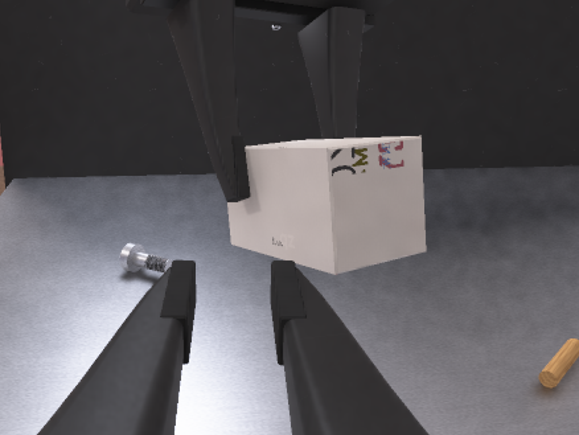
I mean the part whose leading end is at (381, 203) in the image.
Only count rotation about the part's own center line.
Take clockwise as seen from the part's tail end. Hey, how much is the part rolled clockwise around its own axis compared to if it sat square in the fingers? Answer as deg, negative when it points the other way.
6
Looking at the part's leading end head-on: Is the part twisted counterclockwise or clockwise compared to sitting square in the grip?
counterclockwise
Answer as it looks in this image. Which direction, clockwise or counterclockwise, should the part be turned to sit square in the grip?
clockwise
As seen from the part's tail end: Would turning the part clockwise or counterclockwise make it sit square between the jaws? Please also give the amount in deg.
6° counterclockwise
